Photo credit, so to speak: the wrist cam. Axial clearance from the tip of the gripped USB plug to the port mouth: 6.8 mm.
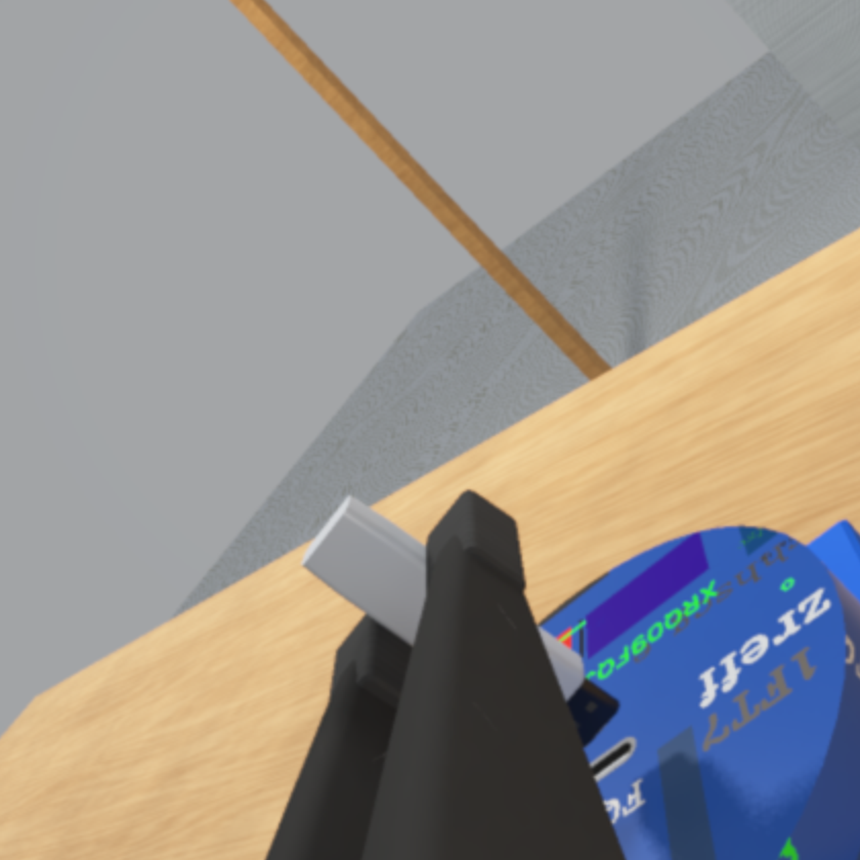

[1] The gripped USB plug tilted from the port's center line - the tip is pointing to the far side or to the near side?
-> near side
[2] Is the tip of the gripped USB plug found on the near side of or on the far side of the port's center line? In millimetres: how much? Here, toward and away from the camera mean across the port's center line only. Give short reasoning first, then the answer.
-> Tip at (601, 725), port at (607, 763)
Gap along the axis ≈ 6.8 mm
Pushed straight in, it lands at (635, 759)
Its miss has a component of 19.3 px to the near side
Scale that way ≈ 3.83 px/mm
Offset = 19.3 / 3.83 = 5.0 mm
Answer: near side, 5.0 mm
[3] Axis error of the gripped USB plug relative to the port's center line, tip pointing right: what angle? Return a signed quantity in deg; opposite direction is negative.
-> +10
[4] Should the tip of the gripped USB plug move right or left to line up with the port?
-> left
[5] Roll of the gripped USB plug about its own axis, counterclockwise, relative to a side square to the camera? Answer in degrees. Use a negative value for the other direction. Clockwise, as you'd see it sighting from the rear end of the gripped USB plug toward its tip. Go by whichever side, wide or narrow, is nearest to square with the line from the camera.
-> -24
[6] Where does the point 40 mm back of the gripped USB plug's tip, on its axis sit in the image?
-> (359, 554)
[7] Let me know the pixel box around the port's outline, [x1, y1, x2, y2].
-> [583, 742, 631, 783]
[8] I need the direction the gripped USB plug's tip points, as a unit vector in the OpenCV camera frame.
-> [0.80, 0.59, 0.08]
